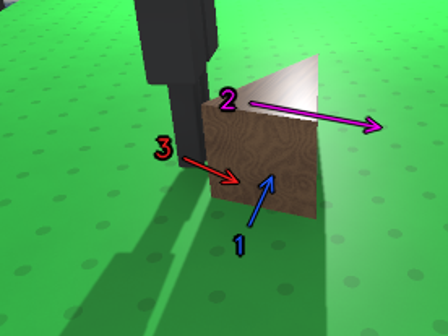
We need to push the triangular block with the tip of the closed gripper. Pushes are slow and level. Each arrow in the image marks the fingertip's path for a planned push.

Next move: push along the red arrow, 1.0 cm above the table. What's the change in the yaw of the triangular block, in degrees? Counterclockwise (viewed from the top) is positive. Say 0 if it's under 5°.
29
